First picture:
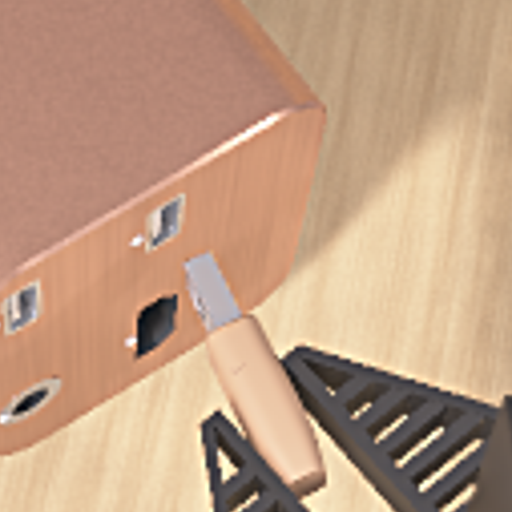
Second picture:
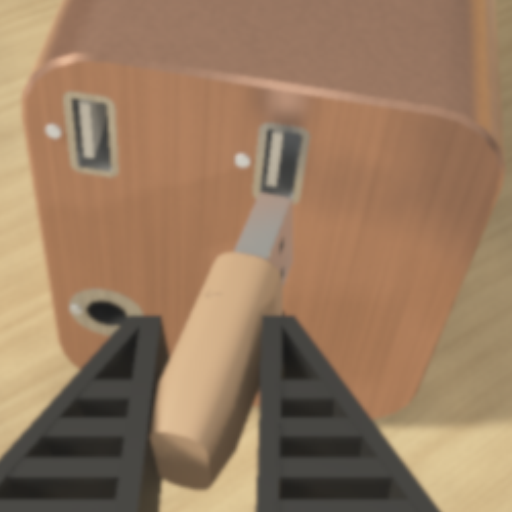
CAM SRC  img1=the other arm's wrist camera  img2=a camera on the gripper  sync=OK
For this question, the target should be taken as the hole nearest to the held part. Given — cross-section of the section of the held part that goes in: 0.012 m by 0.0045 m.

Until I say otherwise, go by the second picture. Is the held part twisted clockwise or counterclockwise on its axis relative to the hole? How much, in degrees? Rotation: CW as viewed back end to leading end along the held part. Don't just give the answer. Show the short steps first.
Across its leading end, its midline runs from (260, 224) to (293, 230)
Matched to the hole, that would run from (260, 223) to (293, 232)
So it's rolled about 7° counterclockwise
=> counterclockwise, 7 degrees
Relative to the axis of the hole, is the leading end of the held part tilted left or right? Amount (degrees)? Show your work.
Leading end at (277, 227)
30 mm back along its center line: (204, 405)
If it were straight, that would be at (248, 418)
The difference has a component of 45.5 px left
At about 8.76 px/mm, that's 45.5 / 8.76 = 5.2 mm
Its back end leans asin(5.2 / 30) = 10° that way, so its leading end points right
=> right, 10 degrees
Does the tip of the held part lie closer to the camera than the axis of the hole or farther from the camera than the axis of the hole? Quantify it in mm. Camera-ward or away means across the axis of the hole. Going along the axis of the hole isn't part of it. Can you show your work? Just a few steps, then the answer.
The second picture: leading end at (277, 227), hole at (280, 165)
The first picture: leading end at (199, 271), hole at (165, 223)
Let g be the gap along the axis, d the offset away from the second picture's camera, and s the offset to the right in the second picture
s ≈ 0.8 mm
In the second picture it looks 8.2 mm out along the axis: 0.68 g + 0.73 d = 8.2
In the first picture it looks 9.0 mm out along the axis: 0.94 g + 0.33 d + 0.1 s = 9.0
Solving: g = 8.2 mm, d = 3.6 mm
=> farther, 3.6 mm
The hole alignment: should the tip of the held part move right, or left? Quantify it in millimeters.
left, 0.8 mm
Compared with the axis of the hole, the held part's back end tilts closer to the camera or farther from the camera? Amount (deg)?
closer, 1 degree
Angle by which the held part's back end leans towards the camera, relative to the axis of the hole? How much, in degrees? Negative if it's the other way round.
1
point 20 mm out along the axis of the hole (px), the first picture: (239, 324)
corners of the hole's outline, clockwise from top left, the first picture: (153, 212), (179, 197), (176, 232), (150, 248)
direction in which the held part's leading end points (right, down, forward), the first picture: [-0.38, -0.86, 0.33]
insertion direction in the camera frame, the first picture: [-0.54, -0.79, 0.29]
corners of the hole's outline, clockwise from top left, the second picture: (267, 128), (302, 133), (292, 199), (259, 194)
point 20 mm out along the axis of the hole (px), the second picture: (262, 276)
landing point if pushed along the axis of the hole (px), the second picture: (283, 184)
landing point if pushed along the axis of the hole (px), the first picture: (168, 230)
